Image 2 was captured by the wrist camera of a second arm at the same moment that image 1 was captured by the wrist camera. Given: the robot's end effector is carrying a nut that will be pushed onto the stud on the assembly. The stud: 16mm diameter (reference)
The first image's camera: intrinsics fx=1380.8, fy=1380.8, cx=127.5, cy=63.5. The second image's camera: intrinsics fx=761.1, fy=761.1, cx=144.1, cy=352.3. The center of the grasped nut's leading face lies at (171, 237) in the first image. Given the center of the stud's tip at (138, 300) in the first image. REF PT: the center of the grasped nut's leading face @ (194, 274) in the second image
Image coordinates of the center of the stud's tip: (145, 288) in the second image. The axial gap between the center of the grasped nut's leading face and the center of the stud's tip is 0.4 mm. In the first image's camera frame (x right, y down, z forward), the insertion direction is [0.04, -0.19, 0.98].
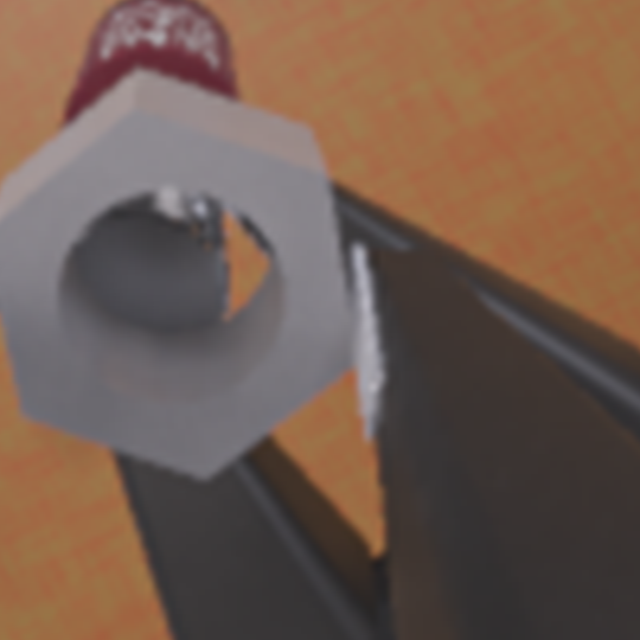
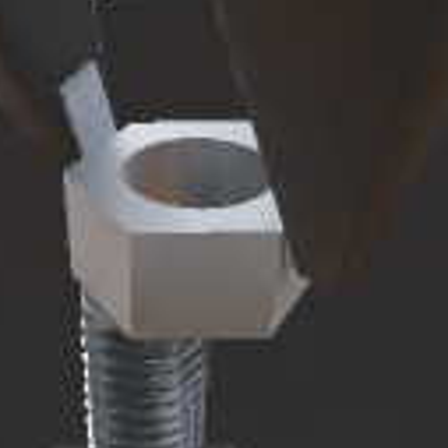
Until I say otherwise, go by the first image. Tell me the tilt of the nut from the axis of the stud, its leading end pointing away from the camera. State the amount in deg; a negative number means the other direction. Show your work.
If it were straight, the nut would be seen about 18° from end-on
It's seen about 19° from end-on
Its rear end leans 19 - 18 = 1° away from the camera, so its leading end points toward the camera
So: -1

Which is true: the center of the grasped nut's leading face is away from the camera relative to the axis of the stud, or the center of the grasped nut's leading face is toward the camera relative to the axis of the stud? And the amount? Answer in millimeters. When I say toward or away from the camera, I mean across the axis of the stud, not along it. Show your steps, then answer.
The first image: leading end at (171, 237), stud at (138, 300)
The second image: leading end at (194, 274), stud at (145, 288)
Let g be the gap along the axis, d the offset away from the first image's camera, and s the offset to the right in the first image
s ≈ 2.5 mm
In the first image it looks -5.4 mm out along the axis: 0.36 g + 0.93 d - 0.03 s = -5.4
In the second image it looks 1.8 mm out along the axis: 0.83 g - 0.41 d - 0.39 s = 1.8
Solving: g = 0.4 mm, d = -5.9 mm
So: 5.9 mm toward
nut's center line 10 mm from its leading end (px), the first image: (171, 281)
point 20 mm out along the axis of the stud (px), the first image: (129, 403)
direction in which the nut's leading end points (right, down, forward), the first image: [0.03, -0.21, 0.98]
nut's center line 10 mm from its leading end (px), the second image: (197, 200)
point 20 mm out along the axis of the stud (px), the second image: (146, 126)
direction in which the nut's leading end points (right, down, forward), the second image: [0.01, 0.77, 0.64]
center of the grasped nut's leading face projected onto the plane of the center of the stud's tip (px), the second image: (194, 277)
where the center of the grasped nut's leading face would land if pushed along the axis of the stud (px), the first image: (171, 235)

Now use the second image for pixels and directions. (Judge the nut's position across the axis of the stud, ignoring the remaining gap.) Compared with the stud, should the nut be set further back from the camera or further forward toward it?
Further forward
